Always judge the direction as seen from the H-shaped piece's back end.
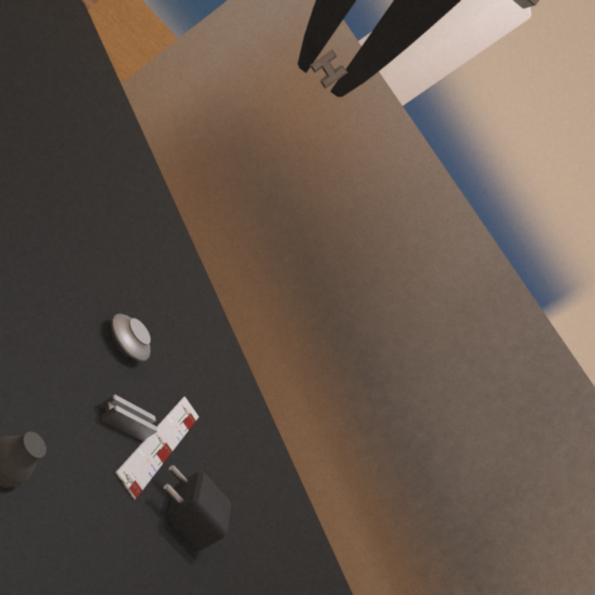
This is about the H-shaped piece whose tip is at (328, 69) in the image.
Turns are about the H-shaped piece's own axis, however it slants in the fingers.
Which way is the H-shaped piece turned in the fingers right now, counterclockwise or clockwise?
Counterclockwise
